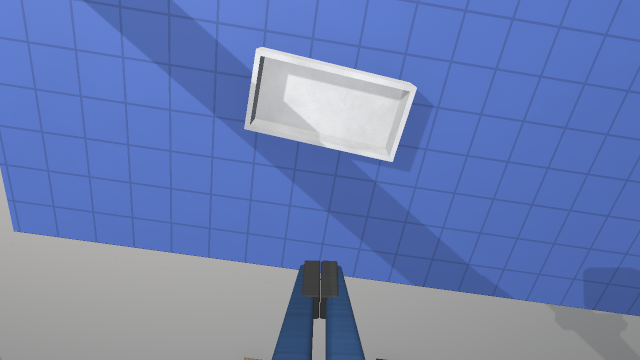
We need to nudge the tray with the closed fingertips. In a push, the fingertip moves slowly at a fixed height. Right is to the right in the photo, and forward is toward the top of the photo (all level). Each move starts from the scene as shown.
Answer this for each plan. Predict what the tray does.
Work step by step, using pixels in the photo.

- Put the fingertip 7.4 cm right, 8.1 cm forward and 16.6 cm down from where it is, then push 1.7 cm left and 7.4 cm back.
Center of mass: (328, 104)
Path: (422, 45) to (392, 140)
Looking along the push, its line passes 5.8 cm left of the center of mass.
Pushing on the left turns it clockwise.
Answer: It slides, and turns clockwise by about 35° (seen from above).

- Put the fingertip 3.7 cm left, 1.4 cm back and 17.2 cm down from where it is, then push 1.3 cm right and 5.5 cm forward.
Center of mass: (328, 104)
Path: (281, 159) to (293, 95)
Looking along the push, its line passes 2.9 cm left of the center of mass.
Pushing on the left turns it clockwise.
Answer: It slides, and turns clockwise by about 25° (seen from above).
